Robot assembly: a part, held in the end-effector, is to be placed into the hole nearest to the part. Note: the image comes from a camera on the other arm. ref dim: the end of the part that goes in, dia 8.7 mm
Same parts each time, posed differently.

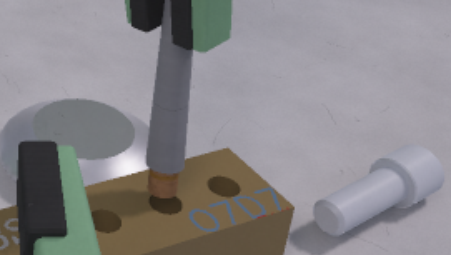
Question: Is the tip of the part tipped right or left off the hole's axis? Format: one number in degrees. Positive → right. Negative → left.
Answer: 2
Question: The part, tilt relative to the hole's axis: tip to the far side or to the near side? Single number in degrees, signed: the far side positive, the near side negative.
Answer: -8

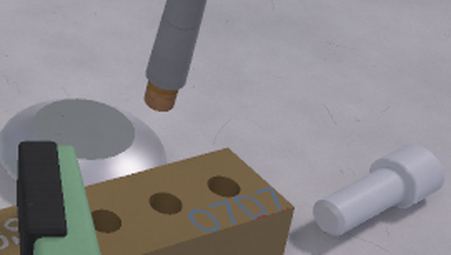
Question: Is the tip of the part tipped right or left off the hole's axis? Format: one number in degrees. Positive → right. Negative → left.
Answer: -6
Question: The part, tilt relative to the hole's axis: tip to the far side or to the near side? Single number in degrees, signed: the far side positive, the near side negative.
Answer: 5

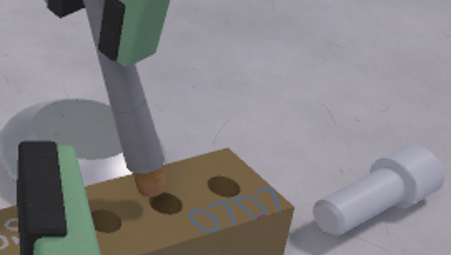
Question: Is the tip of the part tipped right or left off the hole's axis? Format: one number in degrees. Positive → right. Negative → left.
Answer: 20
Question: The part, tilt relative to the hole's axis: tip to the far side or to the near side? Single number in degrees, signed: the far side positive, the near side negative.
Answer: -2

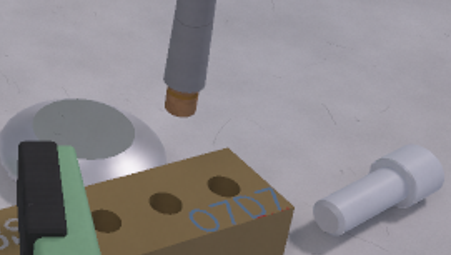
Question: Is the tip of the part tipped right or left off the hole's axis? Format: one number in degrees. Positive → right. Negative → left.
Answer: 0
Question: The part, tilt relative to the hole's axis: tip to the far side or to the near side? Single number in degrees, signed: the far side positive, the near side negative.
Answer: 0

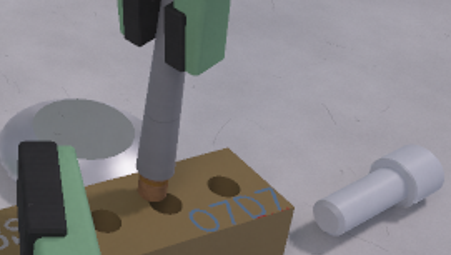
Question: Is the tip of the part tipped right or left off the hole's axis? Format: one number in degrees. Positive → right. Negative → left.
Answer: 0
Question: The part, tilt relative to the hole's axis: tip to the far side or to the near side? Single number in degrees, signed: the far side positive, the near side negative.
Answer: 0

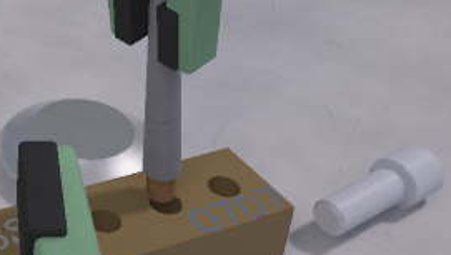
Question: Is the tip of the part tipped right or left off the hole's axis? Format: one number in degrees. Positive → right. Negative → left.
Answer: 6
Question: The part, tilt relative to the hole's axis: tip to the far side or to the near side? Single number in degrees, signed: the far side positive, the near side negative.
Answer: 0
